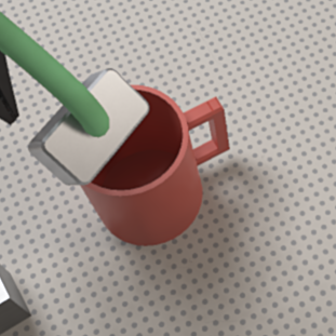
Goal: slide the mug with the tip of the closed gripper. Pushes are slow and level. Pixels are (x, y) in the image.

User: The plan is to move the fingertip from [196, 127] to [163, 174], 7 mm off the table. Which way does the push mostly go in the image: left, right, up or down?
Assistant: down

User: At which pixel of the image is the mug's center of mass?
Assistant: [148, 169]

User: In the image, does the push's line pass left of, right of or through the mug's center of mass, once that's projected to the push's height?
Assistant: Through it

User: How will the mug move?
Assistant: It slides along with almost no turn.
